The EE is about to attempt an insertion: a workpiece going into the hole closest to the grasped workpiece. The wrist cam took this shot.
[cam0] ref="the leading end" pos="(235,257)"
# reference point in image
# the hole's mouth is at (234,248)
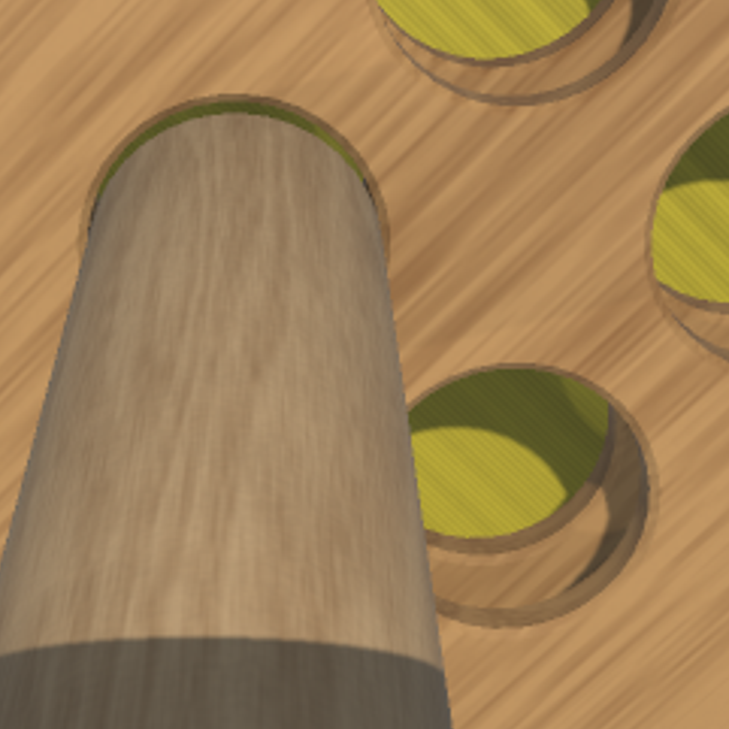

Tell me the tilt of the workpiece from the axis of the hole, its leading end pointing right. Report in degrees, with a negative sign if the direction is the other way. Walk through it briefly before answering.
Leading end at (235,257)
50 mm back along its center line: (223,454)
If it were straight, that would be at (245,434)
The difference has a component of 23.5 px left
At about 12.78 px/mm, that's 23.5 / 12.78 = 1.8 mm
Its back end leans asin(1.8 / 50) = 2° that way, so its leading end points right
Answer: 2
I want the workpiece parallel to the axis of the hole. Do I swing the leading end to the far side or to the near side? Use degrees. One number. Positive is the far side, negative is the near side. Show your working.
If it were straight, the workpiece would be seen about 16° from end-on
It's seen about 18° from end-on
Its back end leans 18 - 16 = 2° to the far side, so its leading end points to the near side
Answer: 2
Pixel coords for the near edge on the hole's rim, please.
(225,103)
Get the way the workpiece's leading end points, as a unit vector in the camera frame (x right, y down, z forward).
[0.04, -0.37, 0.93]
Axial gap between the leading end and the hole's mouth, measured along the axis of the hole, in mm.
3.1 mm
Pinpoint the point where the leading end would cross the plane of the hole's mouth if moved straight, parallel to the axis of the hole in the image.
(234,248)
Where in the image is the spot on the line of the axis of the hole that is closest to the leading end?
(234,257)
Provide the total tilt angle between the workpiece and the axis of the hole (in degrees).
3 degrees
